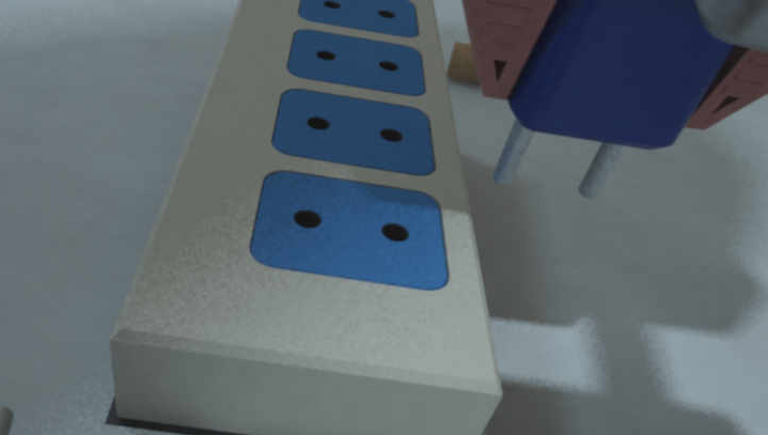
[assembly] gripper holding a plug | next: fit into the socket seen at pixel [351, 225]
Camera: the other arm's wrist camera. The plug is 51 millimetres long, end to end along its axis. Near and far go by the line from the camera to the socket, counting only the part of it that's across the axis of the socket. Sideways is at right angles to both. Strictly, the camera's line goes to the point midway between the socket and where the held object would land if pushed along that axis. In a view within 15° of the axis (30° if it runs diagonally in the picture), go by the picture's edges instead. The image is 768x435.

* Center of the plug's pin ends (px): (544, 187)
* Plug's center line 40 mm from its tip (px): (633, 4)
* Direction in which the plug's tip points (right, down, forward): [-0.16, 0.73, 0.67]
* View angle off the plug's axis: 59°

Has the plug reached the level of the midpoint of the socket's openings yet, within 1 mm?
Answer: No
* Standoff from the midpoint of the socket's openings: 11.9 mm
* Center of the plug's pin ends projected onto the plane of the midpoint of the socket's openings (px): (524, 229)
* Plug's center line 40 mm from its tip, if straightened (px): (630, 3)

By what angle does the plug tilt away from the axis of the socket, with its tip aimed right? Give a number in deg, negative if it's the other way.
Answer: -1

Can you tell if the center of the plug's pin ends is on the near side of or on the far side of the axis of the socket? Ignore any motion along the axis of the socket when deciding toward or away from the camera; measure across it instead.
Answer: Far side

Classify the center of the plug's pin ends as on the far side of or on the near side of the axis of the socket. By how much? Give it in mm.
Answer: Far side, 18.9 mm
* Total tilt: 1°
